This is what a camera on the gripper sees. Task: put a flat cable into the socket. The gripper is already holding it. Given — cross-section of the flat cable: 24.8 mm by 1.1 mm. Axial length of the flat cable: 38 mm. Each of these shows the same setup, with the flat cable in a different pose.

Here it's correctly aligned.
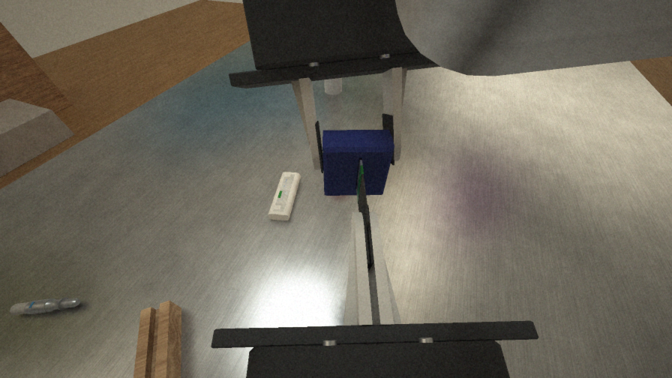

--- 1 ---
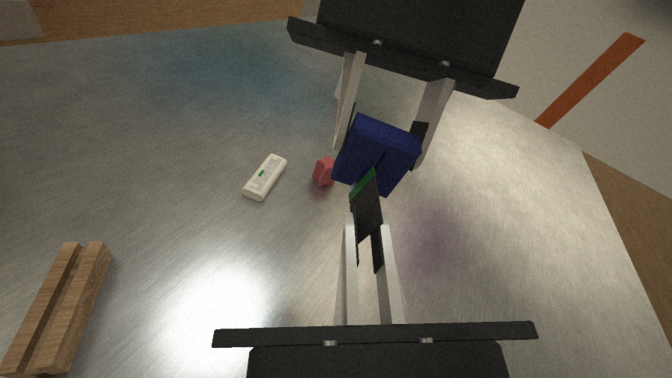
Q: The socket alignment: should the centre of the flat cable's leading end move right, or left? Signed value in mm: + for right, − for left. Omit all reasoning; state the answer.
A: +8

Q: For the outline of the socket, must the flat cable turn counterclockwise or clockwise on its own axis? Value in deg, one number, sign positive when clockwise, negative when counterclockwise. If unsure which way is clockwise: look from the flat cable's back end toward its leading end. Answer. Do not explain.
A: -9

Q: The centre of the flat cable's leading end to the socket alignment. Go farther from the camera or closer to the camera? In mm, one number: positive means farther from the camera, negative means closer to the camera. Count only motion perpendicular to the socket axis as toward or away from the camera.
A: -5

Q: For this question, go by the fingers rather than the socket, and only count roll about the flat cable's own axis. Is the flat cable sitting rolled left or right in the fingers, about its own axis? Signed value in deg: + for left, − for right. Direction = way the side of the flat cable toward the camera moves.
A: -27

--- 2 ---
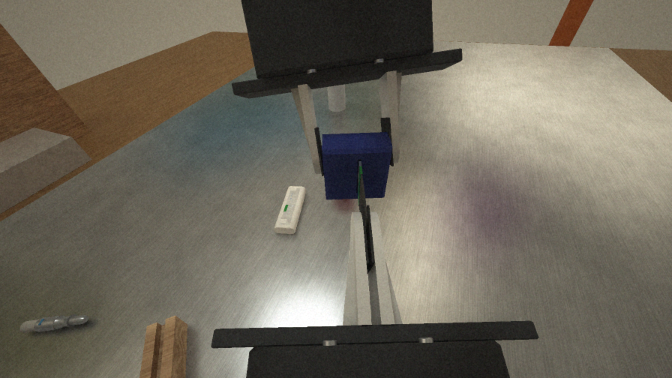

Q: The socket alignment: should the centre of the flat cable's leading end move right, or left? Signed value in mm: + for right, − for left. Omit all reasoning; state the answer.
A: 0

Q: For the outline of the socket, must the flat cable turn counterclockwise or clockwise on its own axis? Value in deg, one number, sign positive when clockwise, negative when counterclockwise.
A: 0

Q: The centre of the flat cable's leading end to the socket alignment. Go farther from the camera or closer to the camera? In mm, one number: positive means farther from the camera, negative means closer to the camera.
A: 0

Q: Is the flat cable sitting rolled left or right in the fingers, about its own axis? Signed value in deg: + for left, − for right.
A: +2

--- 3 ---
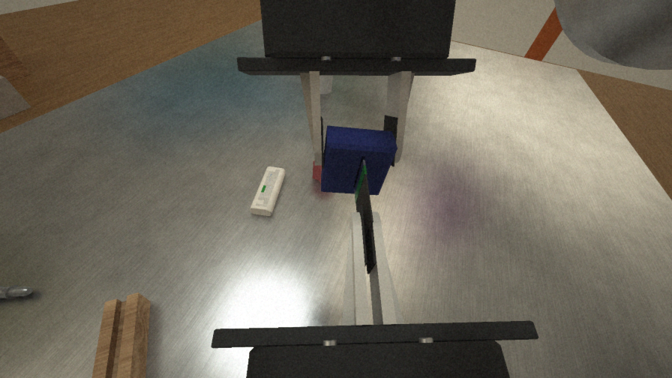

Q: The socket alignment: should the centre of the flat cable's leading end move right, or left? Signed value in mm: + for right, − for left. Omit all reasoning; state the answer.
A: 0

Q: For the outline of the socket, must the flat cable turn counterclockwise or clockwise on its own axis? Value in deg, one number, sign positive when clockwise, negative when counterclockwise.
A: 0

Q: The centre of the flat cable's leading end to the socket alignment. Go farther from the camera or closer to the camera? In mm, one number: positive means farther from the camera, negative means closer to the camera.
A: 0

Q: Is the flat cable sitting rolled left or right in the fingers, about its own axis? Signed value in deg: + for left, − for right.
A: -7

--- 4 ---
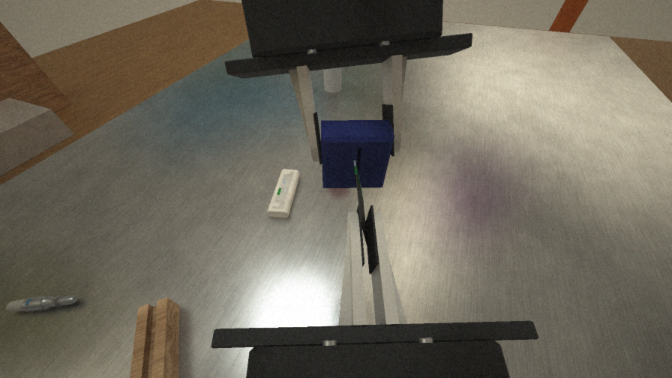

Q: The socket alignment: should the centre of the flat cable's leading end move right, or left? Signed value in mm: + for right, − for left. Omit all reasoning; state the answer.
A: 0

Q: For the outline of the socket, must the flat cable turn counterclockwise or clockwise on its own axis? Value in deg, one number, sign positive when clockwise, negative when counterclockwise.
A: +13

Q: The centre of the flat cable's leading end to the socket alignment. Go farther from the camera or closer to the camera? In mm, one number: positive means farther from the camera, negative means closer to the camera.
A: -5

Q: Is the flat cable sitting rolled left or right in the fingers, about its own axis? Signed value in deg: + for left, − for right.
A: +13

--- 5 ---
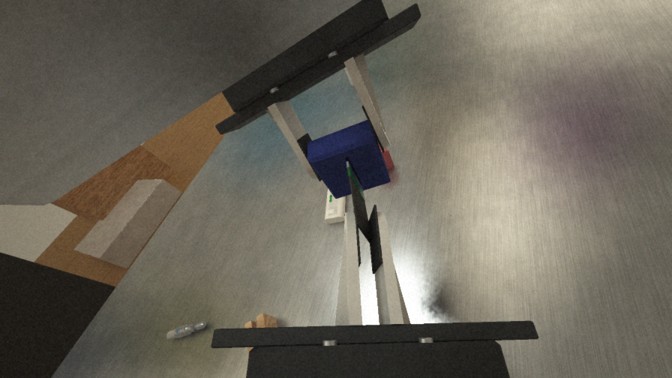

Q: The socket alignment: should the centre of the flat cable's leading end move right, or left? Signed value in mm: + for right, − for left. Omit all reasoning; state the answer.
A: 0

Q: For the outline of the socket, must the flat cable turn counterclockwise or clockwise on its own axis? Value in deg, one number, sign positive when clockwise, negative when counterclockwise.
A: 0

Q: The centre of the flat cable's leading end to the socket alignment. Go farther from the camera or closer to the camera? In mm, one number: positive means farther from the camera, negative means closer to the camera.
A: 0

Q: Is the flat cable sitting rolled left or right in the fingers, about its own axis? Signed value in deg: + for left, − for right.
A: +23

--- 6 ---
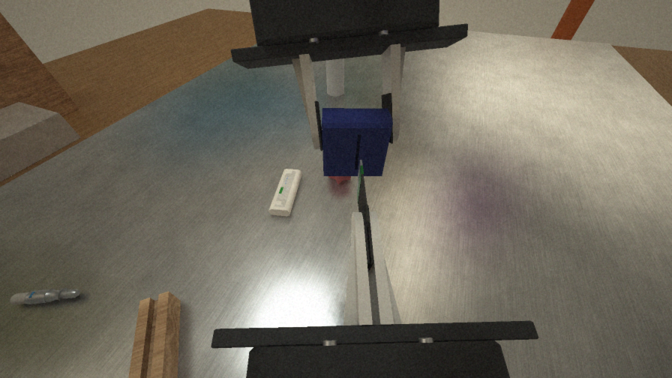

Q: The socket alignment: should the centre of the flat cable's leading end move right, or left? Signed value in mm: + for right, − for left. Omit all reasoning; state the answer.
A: +1

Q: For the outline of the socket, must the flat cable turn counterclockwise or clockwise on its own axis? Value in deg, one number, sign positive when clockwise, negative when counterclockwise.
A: 0

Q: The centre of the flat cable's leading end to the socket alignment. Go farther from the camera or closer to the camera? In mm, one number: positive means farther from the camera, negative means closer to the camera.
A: -7

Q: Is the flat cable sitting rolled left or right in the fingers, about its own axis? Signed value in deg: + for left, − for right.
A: 0

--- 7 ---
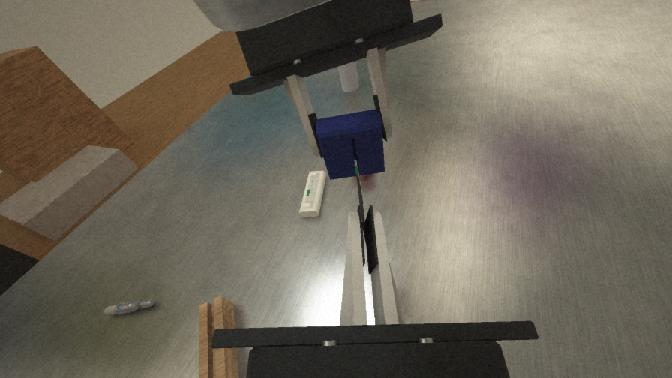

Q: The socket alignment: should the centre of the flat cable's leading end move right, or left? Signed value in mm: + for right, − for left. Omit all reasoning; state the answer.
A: 0

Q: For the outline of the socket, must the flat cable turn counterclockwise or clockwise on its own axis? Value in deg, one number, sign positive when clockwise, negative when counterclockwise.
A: 0

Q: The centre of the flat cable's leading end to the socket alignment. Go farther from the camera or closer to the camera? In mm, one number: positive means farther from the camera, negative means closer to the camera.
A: 0

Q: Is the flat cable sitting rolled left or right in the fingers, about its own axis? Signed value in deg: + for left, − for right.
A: +11
